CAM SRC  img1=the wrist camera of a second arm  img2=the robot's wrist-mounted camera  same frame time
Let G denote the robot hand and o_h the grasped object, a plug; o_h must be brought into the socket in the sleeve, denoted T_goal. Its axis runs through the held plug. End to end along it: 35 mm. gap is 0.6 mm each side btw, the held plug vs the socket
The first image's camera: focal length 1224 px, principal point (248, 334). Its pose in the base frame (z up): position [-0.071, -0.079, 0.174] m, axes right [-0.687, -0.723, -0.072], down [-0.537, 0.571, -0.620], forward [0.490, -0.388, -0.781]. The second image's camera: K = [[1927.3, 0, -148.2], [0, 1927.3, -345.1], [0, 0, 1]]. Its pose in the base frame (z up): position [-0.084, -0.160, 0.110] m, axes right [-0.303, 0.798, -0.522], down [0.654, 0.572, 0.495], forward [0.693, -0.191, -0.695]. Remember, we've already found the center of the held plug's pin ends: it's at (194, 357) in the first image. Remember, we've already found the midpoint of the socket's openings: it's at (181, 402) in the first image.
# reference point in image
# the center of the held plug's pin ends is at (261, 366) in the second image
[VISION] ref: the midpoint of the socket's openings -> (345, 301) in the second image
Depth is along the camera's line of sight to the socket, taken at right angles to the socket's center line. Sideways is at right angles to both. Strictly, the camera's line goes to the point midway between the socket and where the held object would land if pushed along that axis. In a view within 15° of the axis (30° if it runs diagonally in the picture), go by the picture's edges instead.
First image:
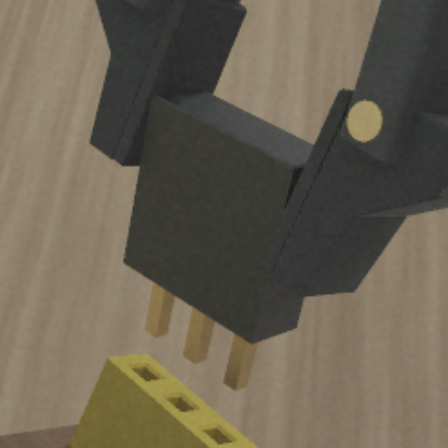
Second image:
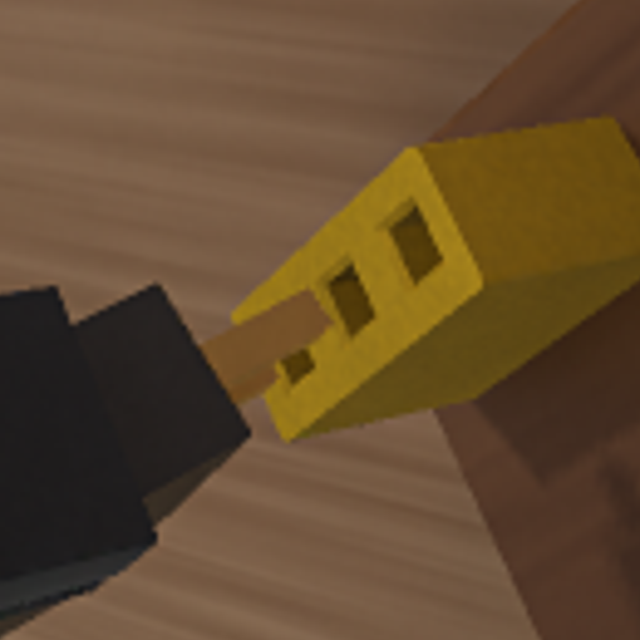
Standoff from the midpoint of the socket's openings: 8.5 mm

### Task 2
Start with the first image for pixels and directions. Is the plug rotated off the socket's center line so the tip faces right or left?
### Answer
Right

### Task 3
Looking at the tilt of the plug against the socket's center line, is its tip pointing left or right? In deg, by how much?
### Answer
Right, 11°
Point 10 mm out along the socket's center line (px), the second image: (214, 326)
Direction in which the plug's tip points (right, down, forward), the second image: [0.85, -0.24, 0.46]
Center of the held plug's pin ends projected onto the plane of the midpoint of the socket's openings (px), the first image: (171, 407)

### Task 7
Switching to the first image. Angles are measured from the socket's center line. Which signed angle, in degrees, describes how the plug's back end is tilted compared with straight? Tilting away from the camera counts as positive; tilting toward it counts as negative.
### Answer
-7°

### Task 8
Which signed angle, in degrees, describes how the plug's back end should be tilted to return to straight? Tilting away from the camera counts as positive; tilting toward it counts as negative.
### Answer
+7°
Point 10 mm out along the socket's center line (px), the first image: (208, 344)

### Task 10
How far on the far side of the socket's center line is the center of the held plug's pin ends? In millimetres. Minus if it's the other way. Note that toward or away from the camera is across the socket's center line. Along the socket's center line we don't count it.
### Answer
-3.1

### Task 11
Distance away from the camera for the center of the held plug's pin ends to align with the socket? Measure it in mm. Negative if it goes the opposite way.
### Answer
3.1
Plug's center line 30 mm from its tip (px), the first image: (236, 161)
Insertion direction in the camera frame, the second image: [0.91, -0.02, 0.42]
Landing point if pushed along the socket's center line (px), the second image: (374, 343)
